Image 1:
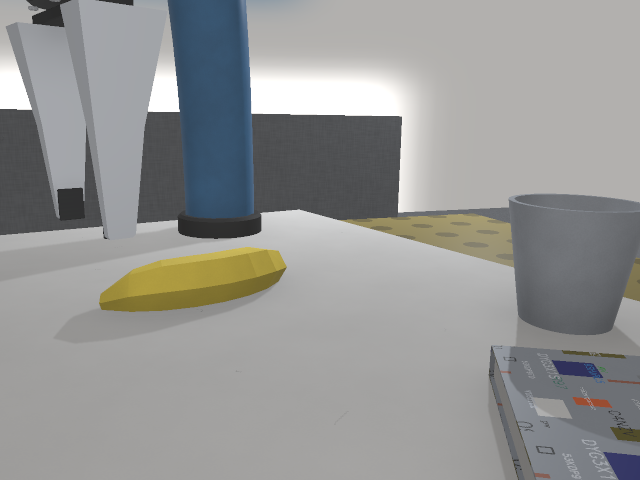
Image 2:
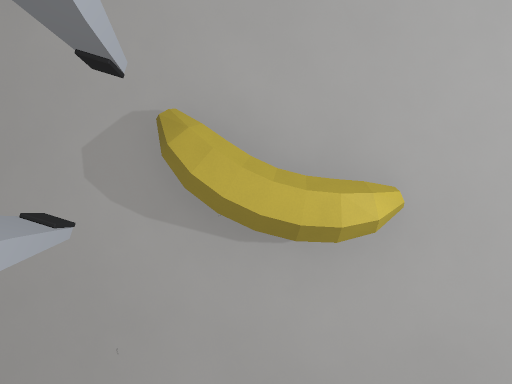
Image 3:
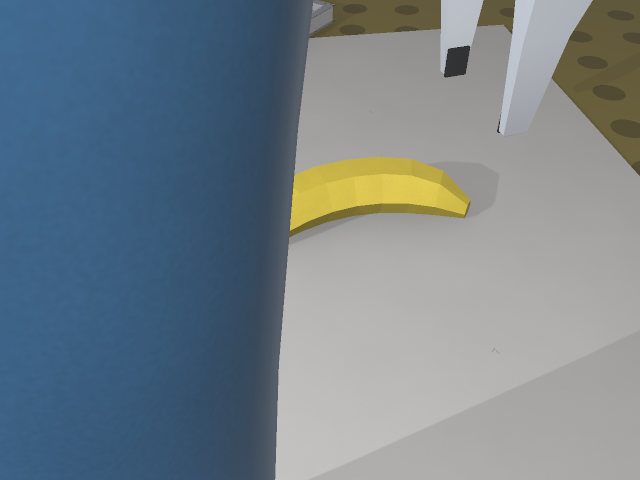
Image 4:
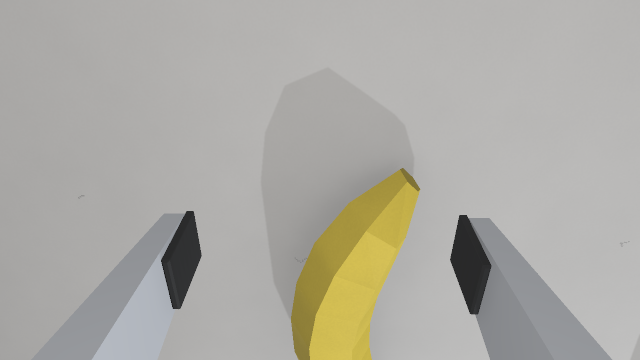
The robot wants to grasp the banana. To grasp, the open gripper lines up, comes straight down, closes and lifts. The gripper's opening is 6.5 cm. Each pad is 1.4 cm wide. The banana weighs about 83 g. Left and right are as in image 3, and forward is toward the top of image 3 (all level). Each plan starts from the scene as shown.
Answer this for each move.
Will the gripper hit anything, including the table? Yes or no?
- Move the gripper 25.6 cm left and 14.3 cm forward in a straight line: Yes
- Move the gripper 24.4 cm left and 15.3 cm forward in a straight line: Yes
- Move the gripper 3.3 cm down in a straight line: No
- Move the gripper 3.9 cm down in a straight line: No
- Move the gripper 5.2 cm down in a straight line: No
